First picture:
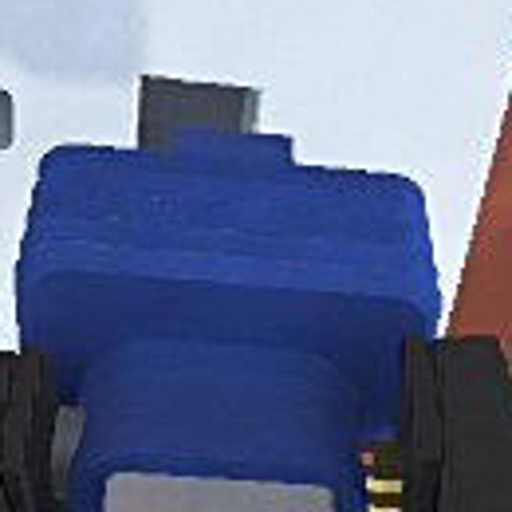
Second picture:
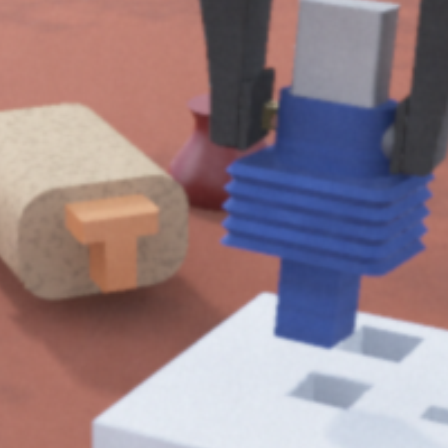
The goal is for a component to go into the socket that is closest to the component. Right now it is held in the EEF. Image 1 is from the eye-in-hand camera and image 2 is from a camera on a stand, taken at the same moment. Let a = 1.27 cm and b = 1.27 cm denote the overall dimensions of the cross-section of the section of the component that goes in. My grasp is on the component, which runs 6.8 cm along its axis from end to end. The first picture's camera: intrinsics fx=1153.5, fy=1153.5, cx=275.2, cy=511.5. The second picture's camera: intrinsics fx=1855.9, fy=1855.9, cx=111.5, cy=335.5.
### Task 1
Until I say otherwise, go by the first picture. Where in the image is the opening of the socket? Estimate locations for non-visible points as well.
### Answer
x=194, y=140

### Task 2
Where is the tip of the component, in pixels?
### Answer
x=227, y=180

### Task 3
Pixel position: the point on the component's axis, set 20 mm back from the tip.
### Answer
x=224, y=294

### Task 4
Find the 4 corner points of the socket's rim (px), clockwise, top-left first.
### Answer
x=139, y=76, x=259, y=89, x=245, y=200, x=132, y=188

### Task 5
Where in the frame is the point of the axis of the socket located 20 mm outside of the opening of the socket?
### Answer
x=194, y=222

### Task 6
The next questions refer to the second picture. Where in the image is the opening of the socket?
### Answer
x=330, y=389

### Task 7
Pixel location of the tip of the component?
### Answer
x=314, y=336

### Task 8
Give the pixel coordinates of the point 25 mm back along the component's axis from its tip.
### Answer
x=326, y=217

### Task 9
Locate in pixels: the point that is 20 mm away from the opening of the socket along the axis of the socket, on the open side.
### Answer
x=333, y=299

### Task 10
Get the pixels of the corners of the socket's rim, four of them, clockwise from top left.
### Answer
x=286, y=394, x=314, y=370, x=373, y=383, x=346, y=409

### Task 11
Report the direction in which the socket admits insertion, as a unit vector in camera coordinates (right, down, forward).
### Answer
[0.01, 0.91, 0.41]

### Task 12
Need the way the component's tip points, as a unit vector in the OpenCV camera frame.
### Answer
[-0.06, 0.94, 0.33]

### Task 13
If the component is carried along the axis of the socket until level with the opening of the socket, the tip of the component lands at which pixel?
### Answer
x=312, y=387

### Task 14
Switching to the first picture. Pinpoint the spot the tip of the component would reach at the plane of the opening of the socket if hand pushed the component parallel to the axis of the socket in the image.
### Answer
x=225, y=135

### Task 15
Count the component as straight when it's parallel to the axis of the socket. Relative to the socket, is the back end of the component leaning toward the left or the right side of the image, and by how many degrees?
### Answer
Toward the left side, 2.2 degrees

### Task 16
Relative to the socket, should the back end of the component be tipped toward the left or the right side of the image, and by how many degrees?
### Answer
Toward the right side, 2.2 degrees

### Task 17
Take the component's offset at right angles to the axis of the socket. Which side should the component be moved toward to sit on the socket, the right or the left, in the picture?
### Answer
left

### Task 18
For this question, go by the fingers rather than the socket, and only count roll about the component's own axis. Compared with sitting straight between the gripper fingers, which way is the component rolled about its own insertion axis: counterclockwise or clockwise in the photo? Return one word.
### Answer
clockwise

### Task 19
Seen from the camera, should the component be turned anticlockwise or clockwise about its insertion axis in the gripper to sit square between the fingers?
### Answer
Anticlockwise

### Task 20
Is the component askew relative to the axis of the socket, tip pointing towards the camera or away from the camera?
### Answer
towards

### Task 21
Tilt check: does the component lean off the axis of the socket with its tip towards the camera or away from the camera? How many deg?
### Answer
6.2° towards
